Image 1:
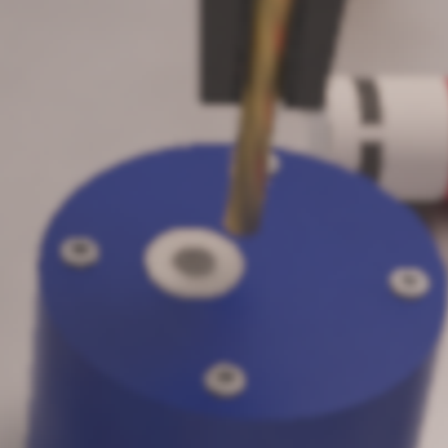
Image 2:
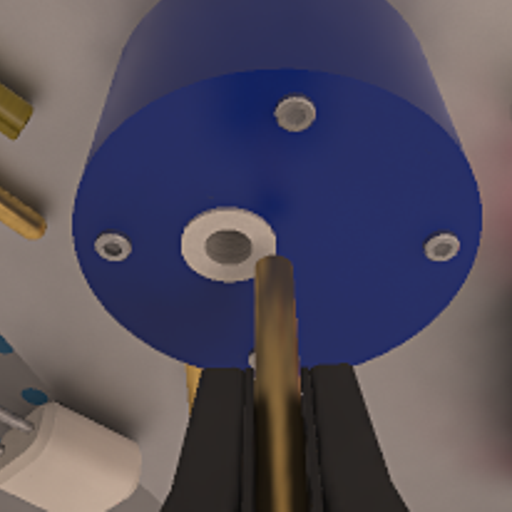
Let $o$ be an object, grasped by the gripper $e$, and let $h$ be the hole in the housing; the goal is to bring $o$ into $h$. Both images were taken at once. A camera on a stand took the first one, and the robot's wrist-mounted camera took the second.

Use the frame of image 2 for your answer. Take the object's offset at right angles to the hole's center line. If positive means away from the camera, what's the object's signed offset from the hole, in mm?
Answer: -1.9 mm
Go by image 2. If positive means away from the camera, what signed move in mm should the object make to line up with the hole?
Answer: +1.9 mm
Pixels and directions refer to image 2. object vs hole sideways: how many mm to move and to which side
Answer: 8.0 mm, left
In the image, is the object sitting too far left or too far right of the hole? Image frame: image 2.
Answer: Right
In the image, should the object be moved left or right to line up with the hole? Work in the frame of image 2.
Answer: Left
